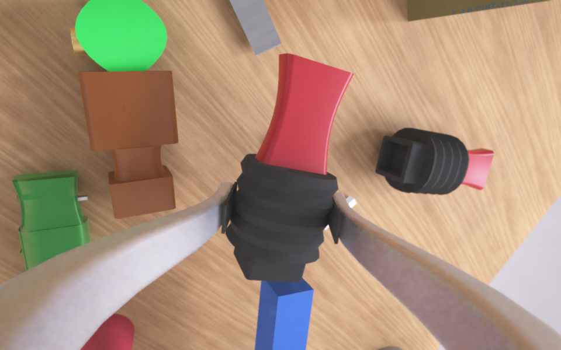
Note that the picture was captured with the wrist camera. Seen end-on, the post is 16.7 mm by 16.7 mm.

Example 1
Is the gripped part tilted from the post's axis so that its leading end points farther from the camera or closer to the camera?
closer
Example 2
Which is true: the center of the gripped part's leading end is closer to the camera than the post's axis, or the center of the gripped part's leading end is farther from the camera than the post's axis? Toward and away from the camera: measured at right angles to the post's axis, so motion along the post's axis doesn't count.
closer
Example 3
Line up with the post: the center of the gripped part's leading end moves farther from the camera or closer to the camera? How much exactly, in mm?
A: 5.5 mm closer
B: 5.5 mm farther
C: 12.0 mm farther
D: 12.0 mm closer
C
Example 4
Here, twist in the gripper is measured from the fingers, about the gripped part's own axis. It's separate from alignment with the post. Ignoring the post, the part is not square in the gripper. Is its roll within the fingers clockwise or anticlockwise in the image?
Anticlockwise
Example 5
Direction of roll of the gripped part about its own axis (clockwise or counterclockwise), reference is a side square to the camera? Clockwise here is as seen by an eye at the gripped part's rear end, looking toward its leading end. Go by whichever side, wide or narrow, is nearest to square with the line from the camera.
counterclockwise
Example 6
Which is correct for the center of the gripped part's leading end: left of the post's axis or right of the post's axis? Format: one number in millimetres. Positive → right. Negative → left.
-9.3
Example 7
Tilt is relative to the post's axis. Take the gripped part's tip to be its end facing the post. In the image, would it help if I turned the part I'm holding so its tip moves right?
Yes
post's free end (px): (287,282)
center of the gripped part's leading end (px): (265,266)
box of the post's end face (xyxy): [261, 269, 313, 296]
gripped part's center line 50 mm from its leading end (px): (297,141)
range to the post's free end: 15.9 cm
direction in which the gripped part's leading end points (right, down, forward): [-0.24, 0.96, 0.17]
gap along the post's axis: 12.8 mm
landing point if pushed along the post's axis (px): (263,295)
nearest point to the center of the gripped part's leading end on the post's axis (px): (290,255)
